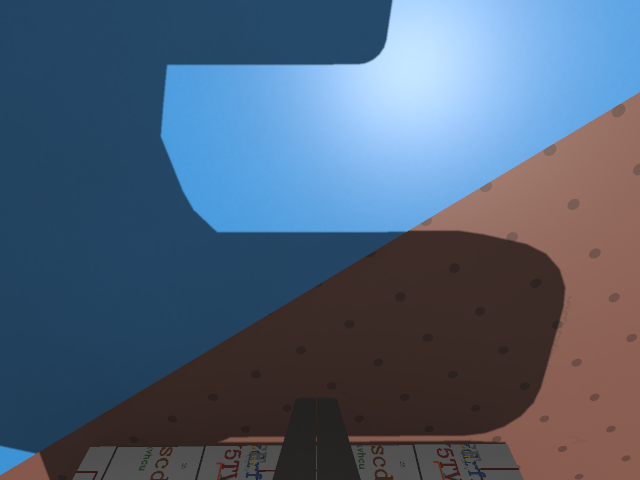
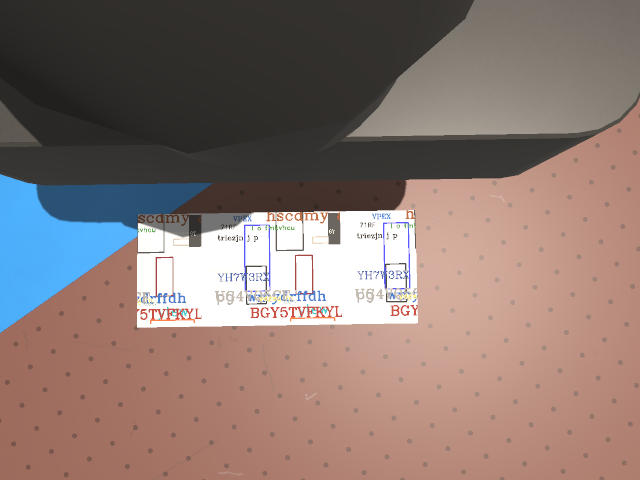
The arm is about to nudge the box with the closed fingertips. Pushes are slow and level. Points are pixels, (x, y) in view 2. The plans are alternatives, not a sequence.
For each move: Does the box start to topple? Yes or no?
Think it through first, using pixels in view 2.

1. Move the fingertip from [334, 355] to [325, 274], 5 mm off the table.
Center of mass: [281, 269]
The push is 5 mm up, and the edge of the base is 26 mm past the center of mass.
Tipping takes table friction over about 5.2, and most tables have less.
Answer: No

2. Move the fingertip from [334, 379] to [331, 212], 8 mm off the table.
Center of mass: [281, 269]
The push is 8 mm up, and the edge of the base is 26 mm past the center of mass.
Tipping takes table friction over about 3.2, and most tables have less.
Answer: No
